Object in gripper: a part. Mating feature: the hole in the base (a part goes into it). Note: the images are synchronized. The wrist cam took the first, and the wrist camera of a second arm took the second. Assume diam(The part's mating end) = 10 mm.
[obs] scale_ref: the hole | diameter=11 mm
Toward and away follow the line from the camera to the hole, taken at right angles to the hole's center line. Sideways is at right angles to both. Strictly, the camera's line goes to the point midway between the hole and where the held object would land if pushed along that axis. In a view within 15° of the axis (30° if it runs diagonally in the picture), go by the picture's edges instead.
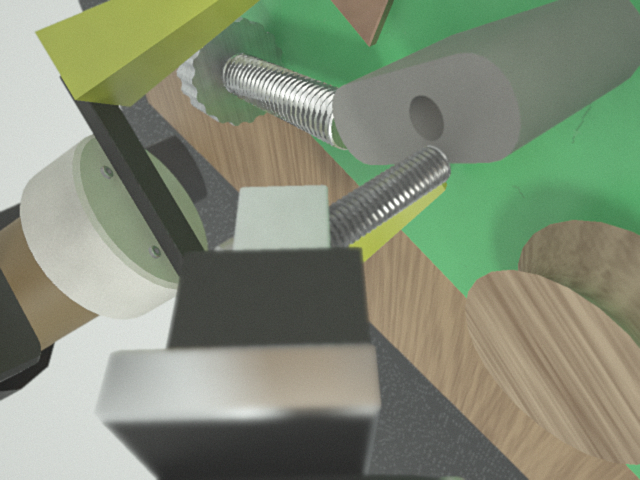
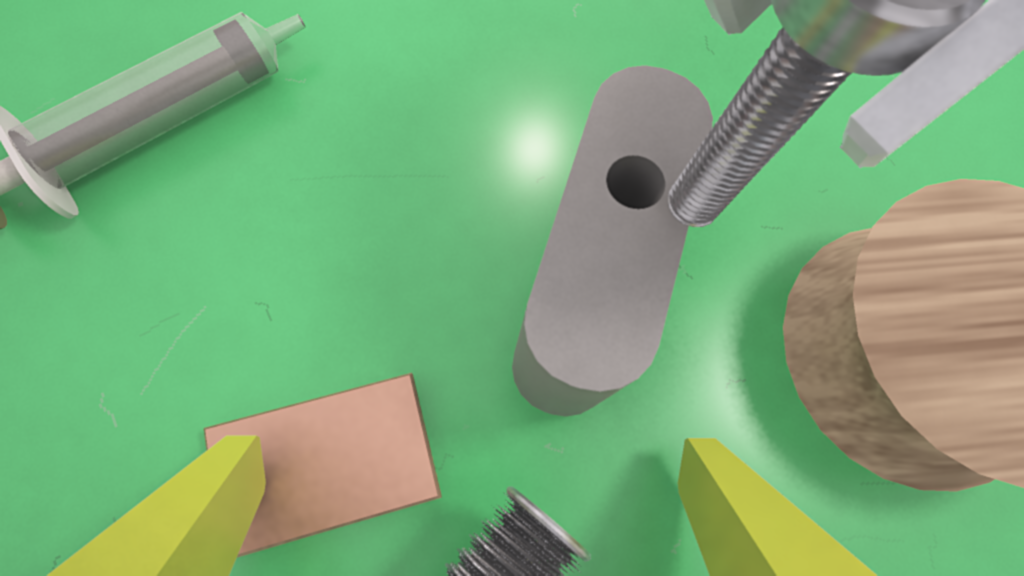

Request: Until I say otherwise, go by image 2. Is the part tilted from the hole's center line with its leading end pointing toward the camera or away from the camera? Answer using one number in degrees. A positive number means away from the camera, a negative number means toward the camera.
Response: -2

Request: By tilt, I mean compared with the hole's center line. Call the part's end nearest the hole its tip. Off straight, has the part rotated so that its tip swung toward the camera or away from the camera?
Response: Toward the camera

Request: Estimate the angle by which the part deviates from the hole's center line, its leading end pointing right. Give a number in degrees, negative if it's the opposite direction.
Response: -1

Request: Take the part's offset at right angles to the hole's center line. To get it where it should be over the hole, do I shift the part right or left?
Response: left
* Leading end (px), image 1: (436, 163)
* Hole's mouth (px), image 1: (426, 118)
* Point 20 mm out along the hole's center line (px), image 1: (359, 154)
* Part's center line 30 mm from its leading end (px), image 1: (341, 224)
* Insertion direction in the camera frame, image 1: [0.79, -0.48, 0.38]
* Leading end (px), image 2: (692, 203)
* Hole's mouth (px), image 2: (635, 181)
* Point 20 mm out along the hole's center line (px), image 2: (667, 121)
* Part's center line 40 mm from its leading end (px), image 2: (811, 56)
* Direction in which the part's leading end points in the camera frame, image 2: [-0.08, 0.32, 0.95]
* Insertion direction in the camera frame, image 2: [-0.05, 0.30, 0.95]
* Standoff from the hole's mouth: 0 mm
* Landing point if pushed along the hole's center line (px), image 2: (692, 204)
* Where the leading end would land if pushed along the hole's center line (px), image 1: (437, 162)
